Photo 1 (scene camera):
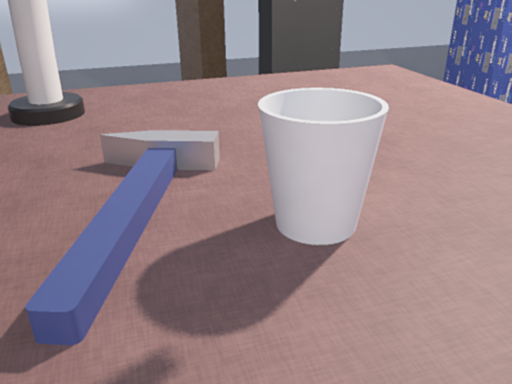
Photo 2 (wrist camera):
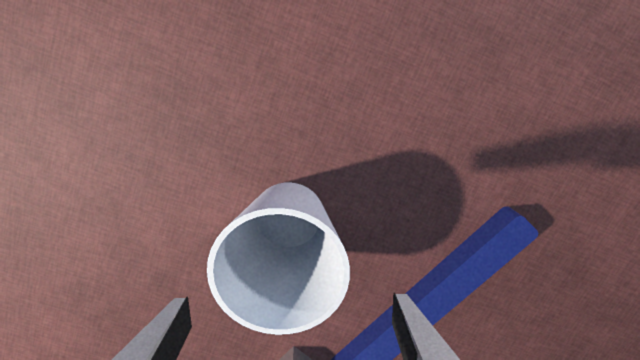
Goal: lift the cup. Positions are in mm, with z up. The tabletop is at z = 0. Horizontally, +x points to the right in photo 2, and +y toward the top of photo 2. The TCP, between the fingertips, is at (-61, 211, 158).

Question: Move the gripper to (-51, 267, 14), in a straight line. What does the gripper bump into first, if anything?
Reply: Nothing
